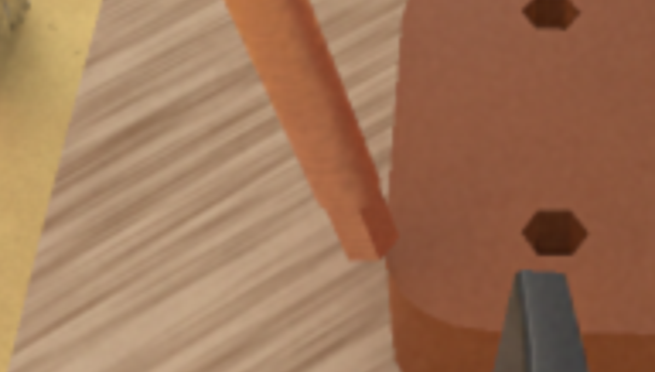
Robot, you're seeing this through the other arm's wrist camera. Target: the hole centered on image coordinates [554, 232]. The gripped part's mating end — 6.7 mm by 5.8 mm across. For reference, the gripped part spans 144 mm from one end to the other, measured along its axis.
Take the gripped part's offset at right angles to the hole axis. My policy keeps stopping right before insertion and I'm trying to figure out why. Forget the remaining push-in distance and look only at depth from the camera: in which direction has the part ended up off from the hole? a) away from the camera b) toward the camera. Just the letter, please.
b
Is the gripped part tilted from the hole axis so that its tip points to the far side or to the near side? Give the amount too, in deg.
7 degrees to the far side
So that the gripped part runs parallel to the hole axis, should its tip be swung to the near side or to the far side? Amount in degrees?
7 degrees to the near side
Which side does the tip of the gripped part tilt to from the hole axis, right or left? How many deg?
9 degrees right
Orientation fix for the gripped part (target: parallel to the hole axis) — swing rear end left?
no
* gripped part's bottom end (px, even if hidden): (369, 239)
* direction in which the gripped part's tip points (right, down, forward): [0.25, 0.46, 0.85]
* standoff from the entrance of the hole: 3 mm
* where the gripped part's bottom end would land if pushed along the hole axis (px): (371, 259)
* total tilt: 11 degrees
